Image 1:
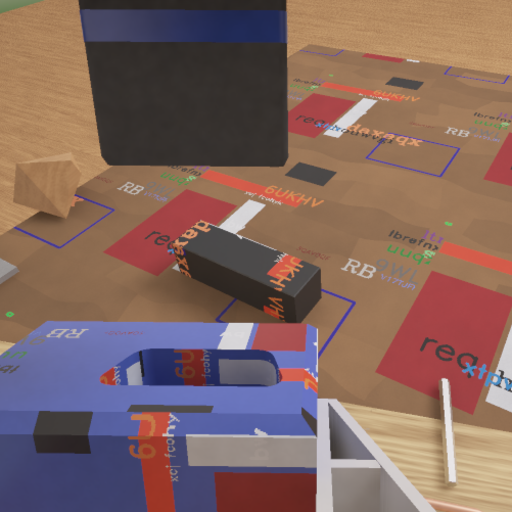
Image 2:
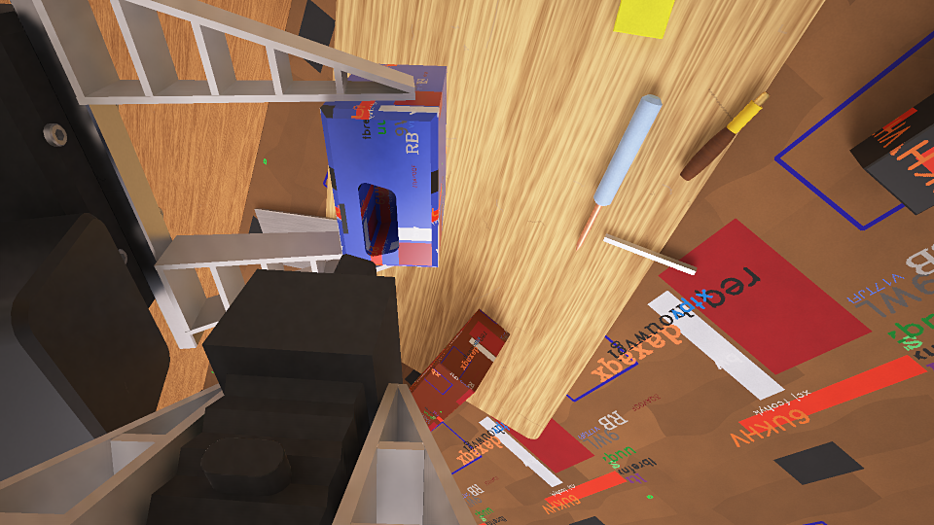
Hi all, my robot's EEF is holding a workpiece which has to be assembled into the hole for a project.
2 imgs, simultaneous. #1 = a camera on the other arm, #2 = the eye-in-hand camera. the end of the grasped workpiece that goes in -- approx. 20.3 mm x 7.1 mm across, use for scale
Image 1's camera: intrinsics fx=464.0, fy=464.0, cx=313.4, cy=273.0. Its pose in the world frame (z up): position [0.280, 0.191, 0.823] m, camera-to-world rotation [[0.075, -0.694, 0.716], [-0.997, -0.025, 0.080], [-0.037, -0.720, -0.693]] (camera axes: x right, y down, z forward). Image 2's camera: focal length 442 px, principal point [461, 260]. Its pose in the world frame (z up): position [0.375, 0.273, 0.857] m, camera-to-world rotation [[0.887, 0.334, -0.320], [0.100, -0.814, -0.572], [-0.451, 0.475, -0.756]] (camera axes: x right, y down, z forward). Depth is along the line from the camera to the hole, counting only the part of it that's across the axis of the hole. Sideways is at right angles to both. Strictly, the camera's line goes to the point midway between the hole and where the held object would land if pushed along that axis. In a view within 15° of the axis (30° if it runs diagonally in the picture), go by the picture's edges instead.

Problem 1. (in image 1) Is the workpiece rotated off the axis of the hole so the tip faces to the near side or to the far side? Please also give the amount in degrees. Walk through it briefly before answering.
If it were straight, the workpiece would be seen about 86° from end-on
It's seen about 83° from end-on
Its tail end leans 86 - 83 = 3° to the near side, so its tip points to the far side
Answer: far side, 3°
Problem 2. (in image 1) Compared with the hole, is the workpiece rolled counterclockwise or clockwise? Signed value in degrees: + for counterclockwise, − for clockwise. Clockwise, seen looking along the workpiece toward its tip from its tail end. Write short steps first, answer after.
Across its tip, its midline runs from [120, 161] to [283, 163]
Matched to the hole, that would run from [120, 161] to [283, 163]
So it's rolled about 0°
Answer: 0
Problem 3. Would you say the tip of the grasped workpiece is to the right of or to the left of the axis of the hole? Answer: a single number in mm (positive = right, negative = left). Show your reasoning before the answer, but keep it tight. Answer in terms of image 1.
Tip at [201, 162], hole at [197, 366]
Gap along the axis ≈ 26.0 mm
Pushed straight in, it lands at [215, 364]
Its miss has a component of 18.4 px right
Scale that way ≈ 7.85 px/mm
Offset = 18.4 / 7.85 = 2.3 mm
Answer: 2.3
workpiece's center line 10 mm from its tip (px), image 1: [194, 67]
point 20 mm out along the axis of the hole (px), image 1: [184, 214]
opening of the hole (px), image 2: [379, 222]
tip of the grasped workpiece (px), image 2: [363, 289]
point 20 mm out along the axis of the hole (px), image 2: [365, 265]
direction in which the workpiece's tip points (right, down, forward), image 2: [0.06, -0.58, 0.81]
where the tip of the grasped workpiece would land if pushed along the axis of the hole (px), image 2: [382, 229]
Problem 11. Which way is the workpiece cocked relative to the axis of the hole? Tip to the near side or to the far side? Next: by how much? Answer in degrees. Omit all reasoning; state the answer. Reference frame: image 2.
near side, 1°
